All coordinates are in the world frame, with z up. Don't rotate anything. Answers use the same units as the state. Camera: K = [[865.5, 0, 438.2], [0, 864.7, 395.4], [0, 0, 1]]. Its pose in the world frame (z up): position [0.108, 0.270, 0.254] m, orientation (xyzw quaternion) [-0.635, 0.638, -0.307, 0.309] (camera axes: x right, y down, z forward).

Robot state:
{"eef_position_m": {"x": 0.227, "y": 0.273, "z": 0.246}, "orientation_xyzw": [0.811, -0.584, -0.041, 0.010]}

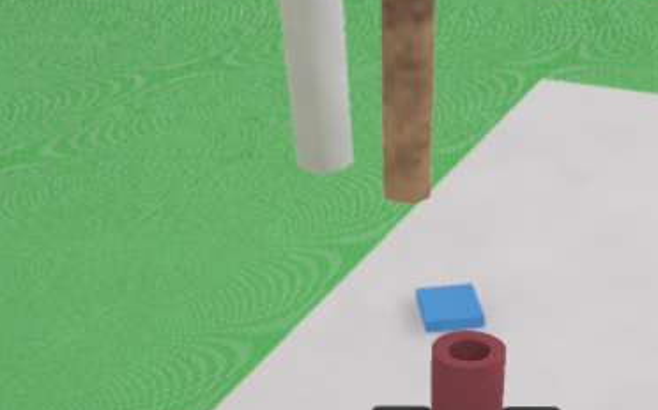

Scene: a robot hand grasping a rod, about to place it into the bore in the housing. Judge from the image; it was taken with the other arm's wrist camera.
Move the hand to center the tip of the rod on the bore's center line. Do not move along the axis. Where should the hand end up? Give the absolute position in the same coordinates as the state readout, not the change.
{"x": 0.231, "y": 0.263, "z": 0.245}

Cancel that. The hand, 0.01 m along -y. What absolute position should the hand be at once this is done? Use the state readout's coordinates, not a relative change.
{"x": 0.227, "y": 0.263, "z": 0.246}
